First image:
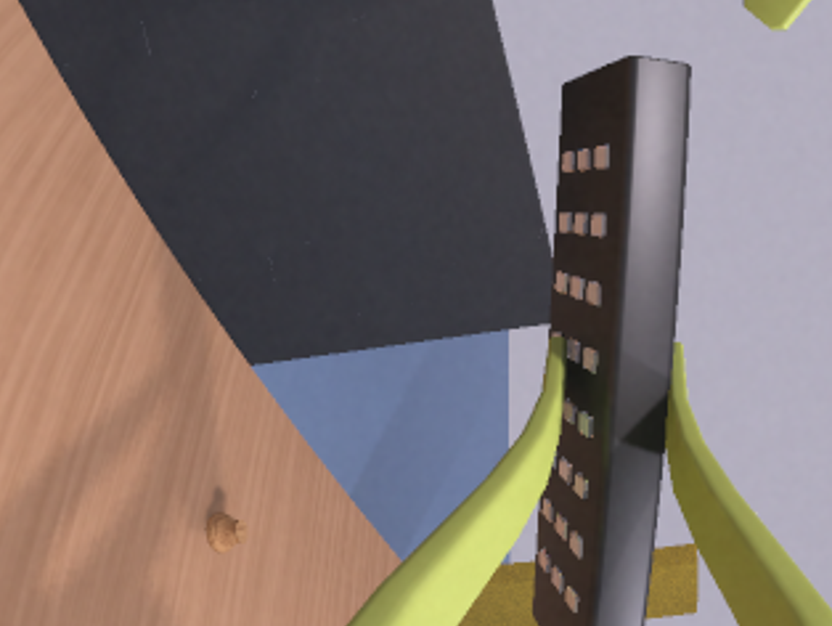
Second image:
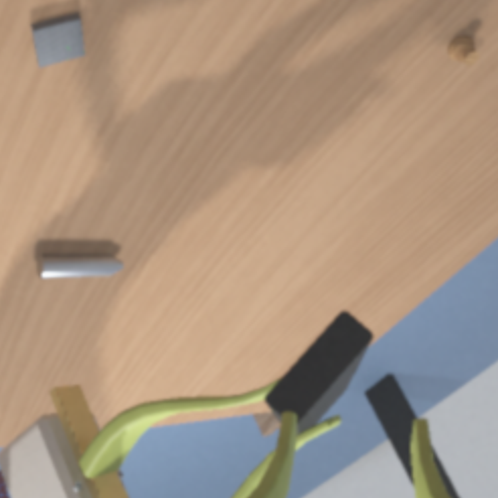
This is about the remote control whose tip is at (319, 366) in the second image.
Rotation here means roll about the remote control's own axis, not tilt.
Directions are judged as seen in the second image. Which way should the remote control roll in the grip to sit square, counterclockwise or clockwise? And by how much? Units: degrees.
22.5° clockwise
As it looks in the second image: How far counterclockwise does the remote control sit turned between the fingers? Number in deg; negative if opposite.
22.5
